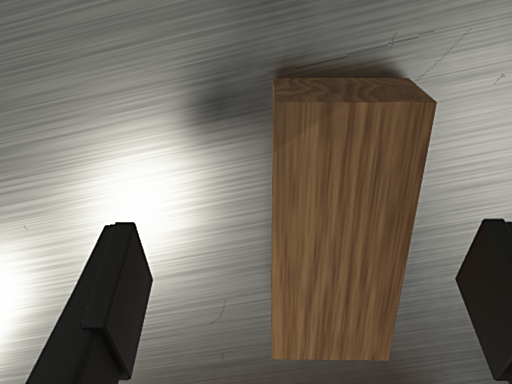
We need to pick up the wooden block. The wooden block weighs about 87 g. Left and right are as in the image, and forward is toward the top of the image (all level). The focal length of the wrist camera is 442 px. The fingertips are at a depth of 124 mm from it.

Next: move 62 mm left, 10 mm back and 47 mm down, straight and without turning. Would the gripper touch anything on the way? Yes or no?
Yes

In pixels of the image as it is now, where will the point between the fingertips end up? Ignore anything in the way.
(134, 199)

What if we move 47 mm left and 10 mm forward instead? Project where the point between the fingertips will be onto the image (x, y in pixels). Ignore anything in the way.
(133, 219)

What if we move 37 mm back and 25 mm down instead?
(294, 293)
